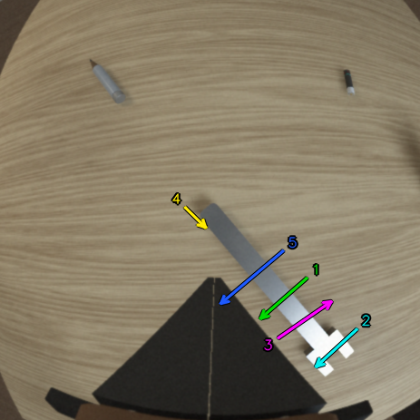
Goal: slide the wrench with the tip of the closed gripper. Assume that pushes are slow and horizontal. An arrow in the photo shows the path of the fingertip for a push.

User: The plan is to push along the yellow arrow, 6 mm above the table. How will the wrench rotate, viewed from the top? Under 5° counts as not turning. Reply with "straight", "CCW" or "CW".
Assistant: straight
